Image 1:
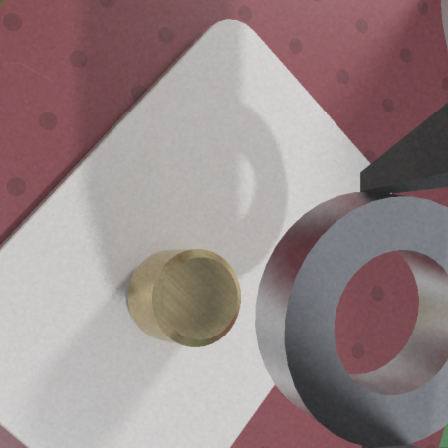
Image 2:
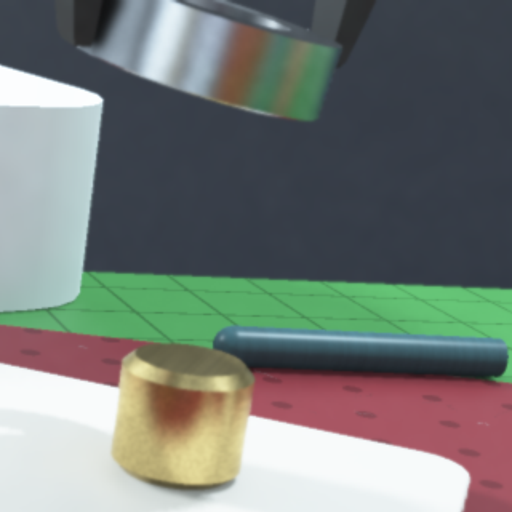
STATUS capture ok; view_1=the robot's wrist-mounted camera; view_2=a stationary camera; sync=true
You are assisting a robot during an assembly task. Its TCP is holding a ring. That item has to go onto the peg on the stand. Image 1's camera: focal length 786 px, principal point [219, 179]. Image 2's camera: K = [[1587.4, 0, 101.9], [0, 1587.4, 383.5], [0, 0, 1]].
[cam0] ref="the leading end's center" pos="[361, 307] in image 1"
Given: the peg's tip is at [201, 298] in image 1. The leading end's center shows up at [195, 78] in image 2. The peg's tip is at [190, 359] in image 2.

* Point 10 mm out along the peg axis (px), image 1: [219, 300]
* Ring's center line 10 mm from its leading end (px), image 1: [390, 319]
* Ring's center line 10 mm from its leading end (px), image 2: [213, 23]
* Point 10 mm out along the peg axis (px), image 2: [197, 305]
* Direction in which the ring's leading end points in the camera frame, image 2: [-0.29, 0.91, 0.30]
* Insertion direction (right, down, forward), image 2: [-0.12, 0.95, 0.29]
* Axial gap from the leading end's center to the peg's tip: 47.8 mm
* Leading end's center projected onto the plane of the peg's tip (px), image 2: [159, 339]
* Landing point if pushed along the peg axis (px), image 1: [246, 297]
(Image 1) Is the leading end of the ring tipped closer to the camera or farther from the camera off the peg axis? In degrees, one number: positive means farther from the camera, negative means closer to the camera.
+4
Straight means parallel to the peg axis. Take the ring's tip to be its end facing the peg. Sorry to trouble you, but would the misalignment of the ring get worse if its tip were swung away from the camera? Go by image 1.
Yes
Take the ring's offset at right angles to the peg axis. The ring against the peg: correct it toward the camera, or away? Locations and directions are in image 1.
toward the camera
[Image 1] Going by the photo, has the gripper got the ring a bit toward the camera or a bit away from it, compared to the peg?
A bit away from the camera, 12.2 mm.
